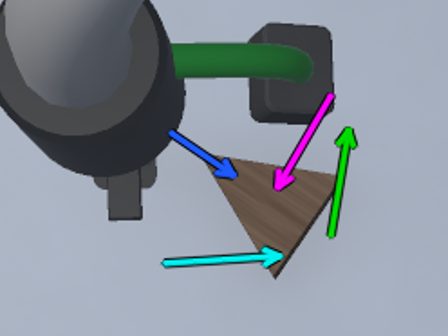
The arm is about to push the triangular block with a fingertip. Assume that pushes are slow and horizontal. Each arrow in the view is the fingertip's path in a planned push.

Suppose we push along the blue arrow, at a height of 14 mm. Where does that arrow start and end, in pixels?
From [171, 133] to [233, 175]

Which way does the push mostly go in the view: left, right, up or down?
right

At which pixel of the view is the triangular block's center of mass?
[272, 204]

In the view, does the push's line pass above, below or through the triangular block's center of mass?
Through it

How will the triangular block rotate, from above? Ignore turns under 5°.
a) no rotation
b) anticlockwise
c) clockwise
a
